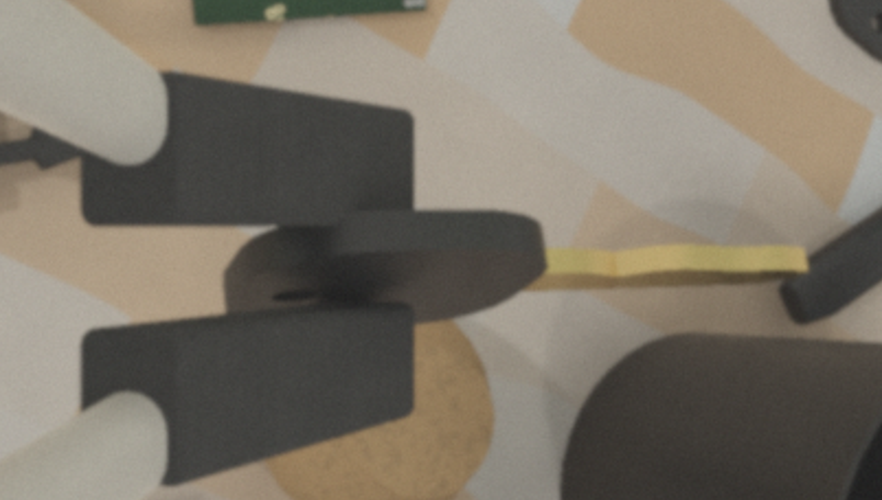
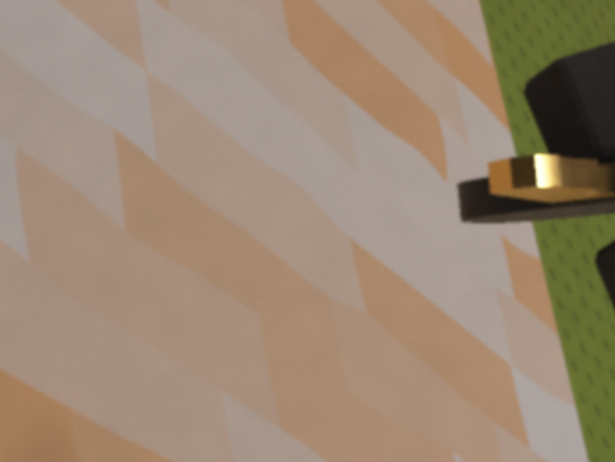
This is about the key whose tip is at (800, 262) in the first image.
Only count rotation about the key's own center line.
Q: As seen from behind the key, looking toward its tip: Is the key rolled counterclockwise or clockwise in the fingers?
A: Counterclockwise

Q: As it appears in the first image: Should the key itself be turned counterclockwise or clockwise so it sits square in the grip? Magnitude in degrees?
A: Clockwise, 18°

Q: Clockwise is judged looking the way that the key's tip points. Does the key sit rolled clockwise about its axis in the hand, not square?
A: No
